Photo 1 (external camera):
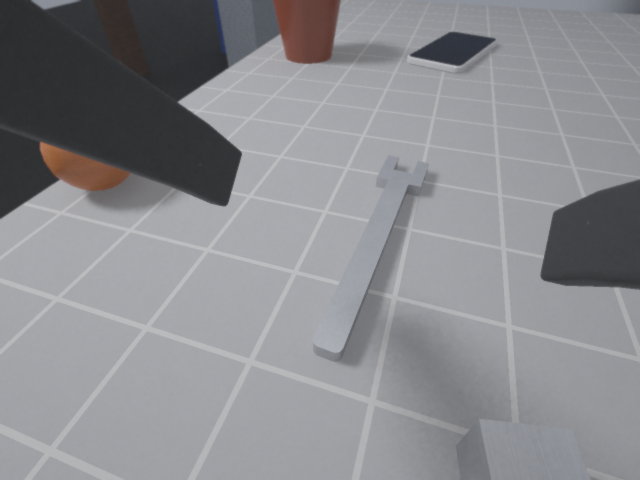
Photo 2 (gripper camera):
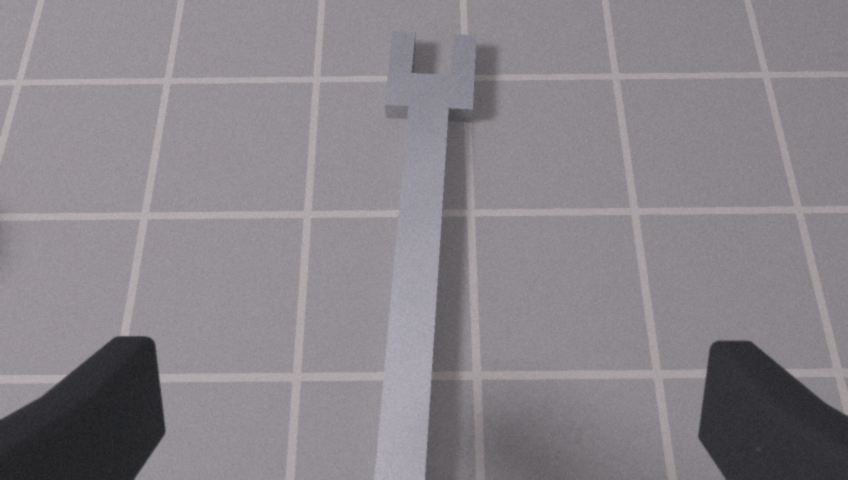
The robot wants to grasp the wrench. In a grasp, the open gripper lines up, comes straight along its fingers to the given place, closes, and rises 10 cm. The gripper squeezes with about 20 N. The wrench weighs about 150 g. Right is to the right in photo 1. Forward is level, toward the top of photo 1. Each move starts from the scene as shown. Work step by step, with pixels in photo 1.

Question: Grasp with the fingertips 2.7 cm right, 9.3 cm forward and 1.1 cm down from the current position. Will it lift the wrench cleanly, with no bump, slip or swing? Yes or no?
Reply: Open fingertips: (311, 104) and (504, 131)
Their height above the table: 5.6 cm
Way in: clear.
Between the pads: nothing. They close 5.3 cm short of it.
Answer: No

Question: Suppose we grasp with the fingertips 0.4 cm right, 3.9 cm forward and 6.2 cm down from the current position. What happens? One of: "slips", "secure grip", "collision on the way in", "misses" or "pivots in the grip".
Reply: Open fingertips: (272, 230) and (463, 277)
Their height above the table: 0.4 cm
Way in: a finger hits the table at (463, 300).
Answer: collision on the way in
